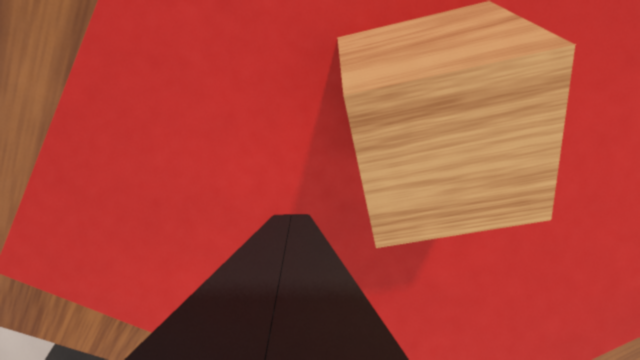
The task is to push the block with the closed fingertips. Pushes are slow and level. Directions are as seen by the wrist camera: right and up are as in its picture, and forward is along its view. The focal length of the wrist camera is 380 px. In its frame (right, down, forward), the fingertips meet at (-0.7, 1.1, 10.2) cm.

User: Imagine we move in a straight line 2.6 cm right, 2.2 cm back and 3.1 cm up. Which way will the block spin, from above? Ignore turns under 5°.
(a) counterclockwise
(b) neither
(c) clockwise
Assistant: c
